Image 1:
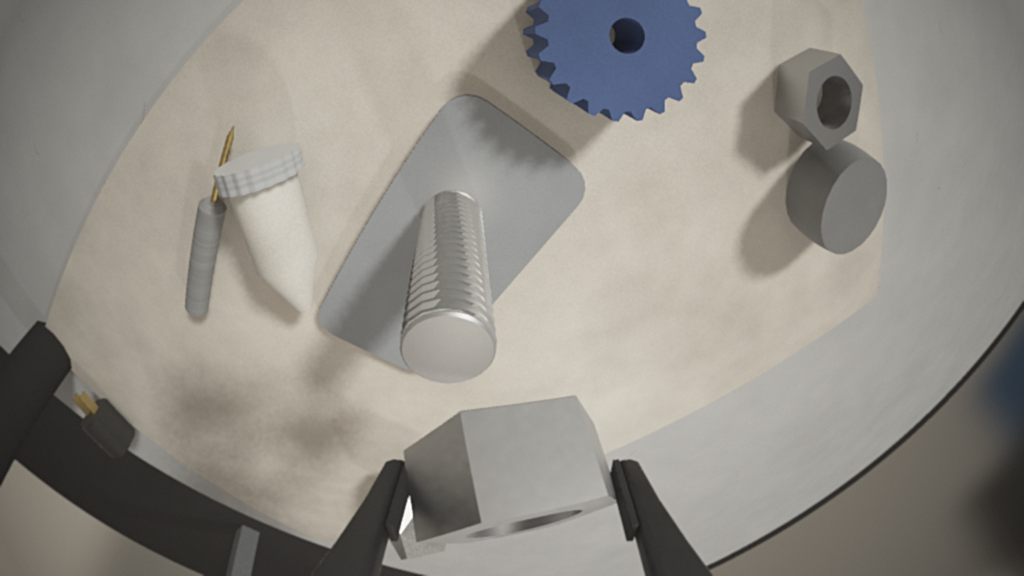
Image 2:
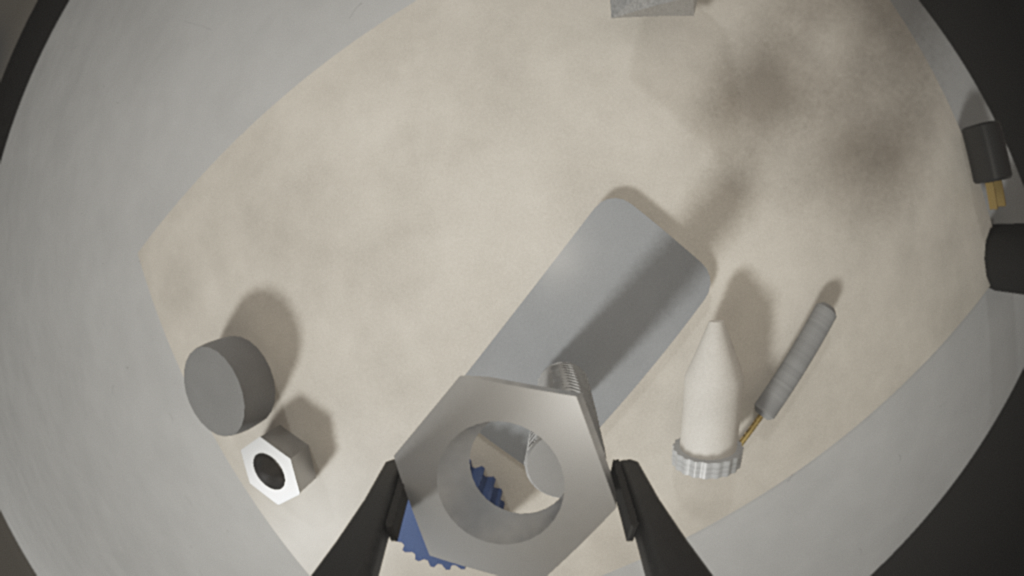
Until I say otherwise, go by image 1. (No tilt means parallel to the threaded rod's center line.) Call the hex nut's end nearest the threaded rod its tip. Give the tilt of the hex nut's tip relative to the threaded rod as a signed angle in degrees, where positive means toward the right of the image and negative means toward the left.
-7°
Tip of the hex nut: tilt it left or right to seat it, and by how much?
Right by 7°
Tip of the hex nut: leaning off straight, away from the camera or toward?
Toward
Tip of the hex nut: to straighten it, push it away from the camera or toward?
Away
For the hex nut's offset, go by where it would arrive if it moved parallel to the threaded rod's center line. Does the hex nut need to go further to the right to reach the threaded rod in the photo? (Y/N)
N
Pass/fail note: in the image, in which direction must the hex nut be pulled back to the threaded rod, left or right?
Left
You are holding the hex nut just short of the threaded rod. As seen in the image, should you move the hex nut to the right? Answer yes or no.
No
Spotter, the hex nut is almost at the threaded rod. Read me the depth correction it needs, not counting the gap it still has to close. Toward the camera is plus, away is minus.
+8 mm
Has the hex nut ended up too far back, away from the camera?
Yes
